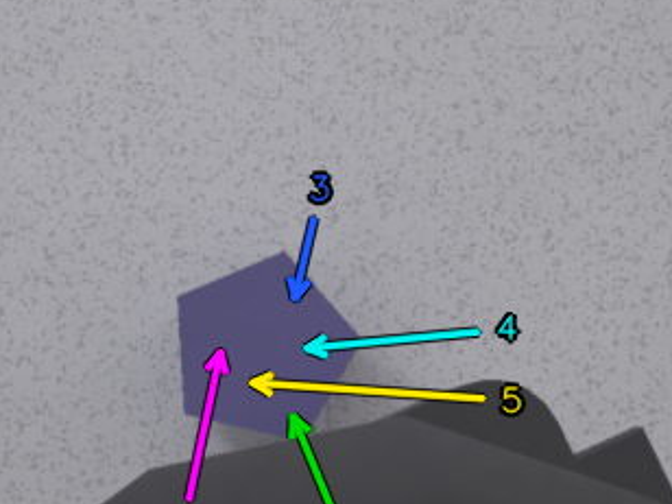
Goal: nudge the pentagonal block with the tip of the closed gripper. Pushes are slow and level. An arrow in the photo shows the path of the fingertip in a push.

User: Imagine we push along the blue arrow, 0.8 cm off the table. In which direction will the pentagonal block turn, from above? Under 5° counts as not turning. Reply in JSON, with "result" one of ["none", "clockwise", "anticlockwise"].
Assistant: {"result": "none"}
